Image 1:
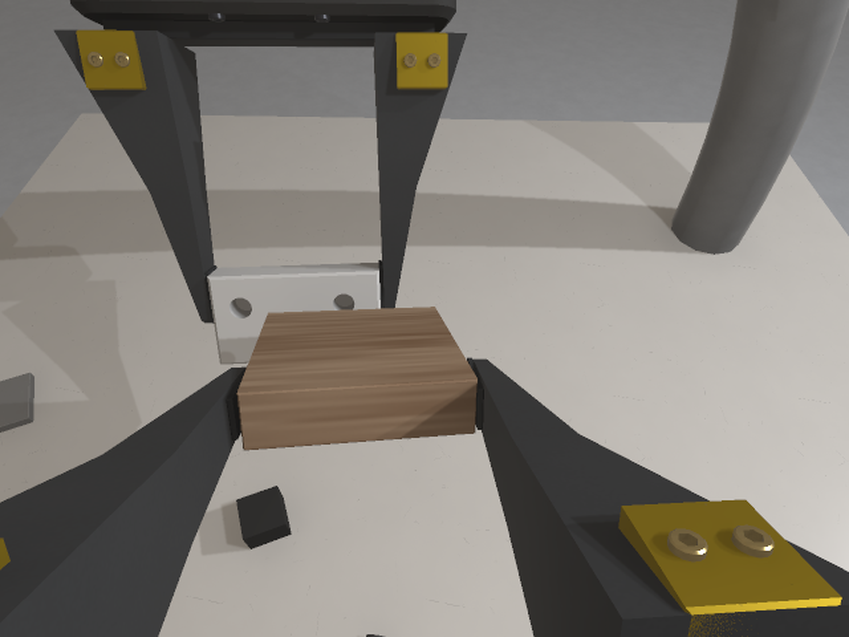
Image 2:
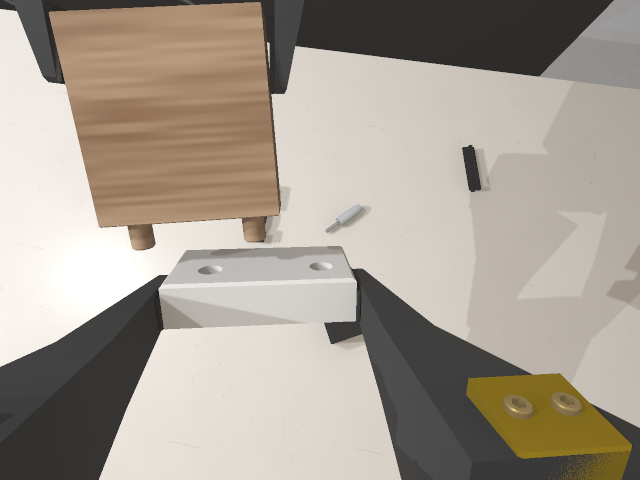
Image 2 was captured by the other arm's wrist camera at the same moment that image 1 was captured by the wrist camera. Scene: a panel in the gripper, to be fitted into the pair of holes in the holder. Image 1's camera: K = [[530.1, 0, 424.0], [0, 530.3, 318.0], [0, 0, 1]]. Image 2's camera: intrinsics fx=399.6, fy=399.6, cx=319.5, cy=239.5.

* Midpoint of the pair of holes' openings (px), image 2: [266, 268]

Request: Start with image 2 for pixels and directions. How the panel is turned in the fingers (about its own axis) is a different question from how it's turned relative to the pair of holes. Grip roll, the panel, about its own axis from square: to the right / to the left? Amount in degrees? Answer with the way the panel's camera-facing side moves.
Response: 1° left
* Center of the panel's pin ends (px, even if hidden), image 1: [353, 321]
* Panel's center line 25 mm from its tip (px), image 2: [189, 174]

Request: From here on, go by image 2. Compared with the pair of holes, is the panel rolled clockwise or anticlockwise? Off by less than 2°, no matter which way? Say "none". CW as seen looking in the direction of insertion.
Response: none

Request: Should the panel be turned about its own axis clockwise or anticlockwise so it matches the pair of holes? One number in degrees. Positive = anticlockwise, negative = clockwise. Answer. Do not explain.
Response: +1
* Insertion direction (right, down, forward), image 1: [-0.10, -0.32, 0.94]
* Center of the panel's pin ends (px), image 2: [200, 243]
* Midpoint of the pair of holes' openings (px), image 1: [292, 306]
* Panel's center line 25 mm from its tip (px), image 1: [355, 344]

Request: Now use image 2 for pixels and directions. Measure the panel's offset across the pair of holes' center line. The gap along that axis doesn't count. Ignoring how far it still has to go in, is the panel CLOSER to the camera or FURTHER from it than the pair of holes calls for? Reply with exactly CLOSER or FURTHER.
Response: FURTHER

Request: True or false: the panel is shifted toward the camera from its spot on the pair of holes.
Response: False
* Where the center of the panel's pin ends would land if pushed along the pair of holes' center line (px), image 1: [353, 314]
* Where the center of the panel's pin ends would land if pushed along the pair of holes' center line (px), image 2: [202, 265]
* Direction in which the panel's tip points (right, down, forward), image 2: [0.05, 0.95, 0.31]

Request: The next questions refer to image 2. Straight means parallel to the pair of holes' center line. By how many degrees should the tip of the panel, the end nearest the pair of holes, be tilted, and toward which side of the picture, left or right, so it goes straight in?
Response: 3° to the left

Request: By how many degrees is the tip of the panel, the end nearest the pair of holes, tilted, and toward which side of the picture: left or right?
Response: 3° to the right
